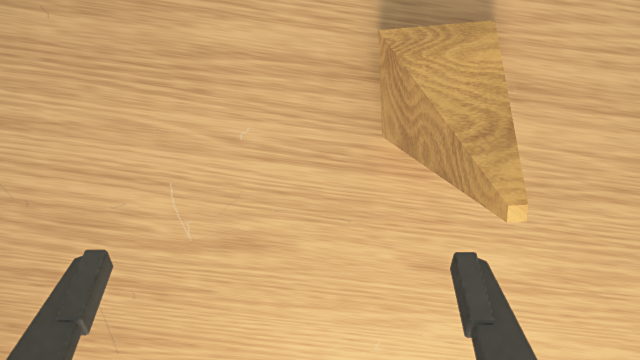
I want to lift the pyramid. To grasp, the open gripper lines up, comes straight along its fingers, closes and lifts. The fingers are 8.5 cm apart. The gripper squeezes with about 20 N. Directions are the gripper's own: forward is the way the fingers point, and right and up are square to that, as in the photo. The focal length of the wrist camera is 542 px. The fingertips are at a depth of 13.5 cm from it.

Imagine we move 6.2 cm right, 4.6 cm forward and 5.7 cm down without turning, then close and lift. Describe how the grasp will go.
The fingers miss it, and close on air.

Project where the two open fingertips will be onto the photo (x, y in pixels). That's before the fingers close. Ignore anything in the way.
(344, 260) and (566, 262)
